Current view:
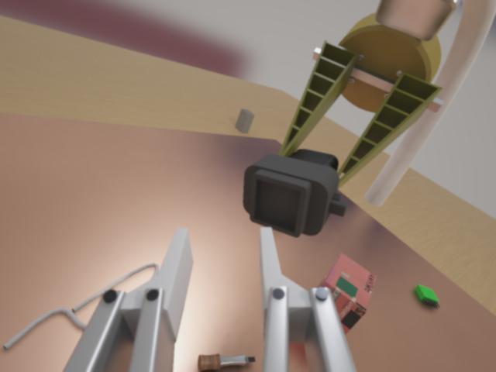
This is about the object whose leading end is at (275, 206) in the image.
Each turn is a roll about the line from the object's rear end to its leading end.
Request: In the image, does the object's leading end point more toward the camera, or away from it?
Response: Toward

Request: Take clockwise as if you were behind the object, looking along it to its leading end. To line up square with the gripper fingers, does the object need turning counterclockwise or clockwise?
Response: Counterclockwise

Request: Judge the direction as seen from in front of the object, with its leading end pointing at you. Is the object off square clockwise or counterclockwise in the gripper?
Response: Counterclockwise

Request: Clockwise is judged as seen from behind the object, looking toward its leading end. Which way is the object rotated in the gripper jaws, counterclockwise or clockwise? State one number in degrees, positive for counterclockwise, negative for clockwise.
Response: -17.0

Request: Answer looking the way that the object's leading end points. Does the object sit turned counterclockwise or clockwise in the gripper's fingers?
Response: Clockwise
